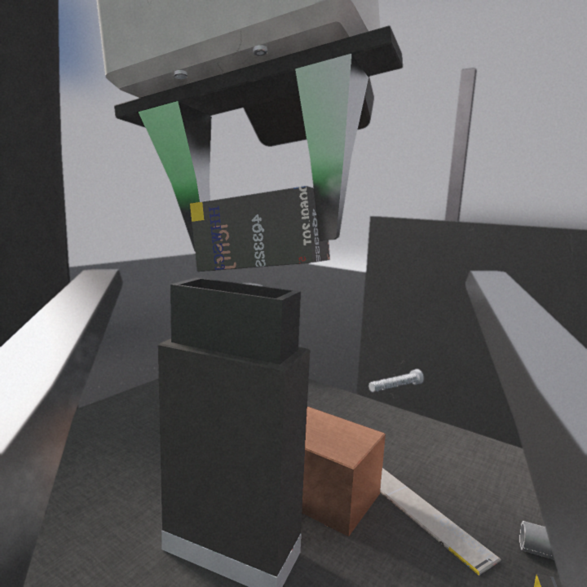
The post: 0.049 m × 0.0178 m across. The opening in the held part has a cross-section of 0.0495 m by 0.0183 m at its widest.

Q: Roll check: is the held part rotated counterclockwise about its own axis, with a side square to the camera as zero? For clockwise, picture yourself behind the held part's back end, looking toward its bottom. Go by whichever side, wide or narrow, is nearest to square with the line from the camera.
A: no
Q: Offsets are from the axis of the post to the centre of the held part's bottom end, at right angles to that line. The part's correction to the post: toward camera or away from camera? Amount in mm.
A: Toward camera, 10.7 mm.
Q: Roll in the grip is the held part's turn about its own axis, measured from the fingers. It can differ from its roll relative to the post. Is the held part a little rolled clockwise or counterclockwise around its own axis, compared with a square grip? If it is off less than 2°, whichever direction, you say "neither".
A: neither
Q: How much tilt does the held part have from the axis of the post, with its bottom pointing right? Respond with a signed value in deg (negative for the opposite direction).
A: 7
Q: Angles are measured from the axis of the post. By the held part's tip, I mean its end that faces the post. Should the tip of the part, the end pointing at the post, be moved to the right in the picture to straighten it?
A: No
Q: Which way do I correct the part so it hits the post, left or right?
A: left
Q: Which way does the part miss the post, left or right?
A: right
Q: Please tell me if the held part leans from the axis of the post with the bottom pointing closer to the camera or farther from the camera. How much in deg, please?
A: closer, 8°
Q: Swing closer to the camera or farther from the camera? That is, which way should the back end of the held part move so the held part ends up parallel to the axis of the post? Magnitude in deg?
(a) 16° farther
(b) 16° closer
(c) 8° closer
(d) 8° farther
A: c
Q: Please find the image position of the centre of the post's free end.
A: (235, 287)
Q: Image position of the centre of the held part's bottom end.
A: (263, 266)
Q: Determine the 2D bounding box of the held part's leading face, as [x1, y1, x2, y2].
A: [197, 260, 330, 271]
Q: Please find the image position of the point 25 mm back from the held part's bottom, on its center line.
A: (257, 205)
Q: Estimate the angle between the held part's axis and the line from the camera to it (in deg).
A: 89°
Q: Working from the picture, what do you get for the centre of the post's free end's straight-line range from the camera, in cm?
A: 17.3 cm
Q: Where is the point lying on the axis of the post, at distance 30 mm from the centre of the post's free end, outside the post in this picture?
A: (236, 210)
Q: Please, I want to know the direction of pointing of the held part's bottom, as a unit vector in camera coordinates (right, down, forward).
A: [0.09, 0.99, 0.07]
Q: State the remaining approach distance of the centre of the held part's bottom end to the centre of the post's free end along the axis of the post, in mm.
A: 7.2 mm
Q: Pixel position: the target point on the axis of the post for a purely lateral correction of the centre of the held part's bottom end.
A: (235, 269)
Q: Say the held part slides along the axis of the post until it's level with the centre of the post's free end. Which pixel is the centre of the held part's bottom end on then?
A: (262, 282)
